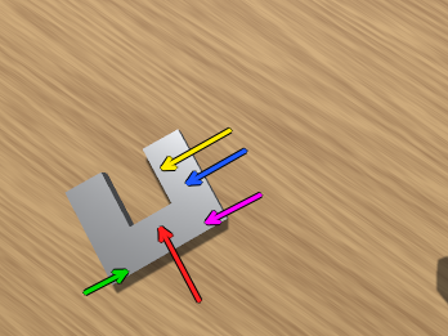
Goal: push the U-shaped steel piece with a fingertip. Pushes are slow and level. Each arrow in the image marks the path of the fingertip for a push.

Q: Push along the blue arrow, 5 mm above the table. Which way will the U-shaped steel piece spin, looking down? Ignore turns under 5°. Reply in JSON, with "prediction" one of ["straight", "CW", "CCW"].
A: {"prediction": "straight"}
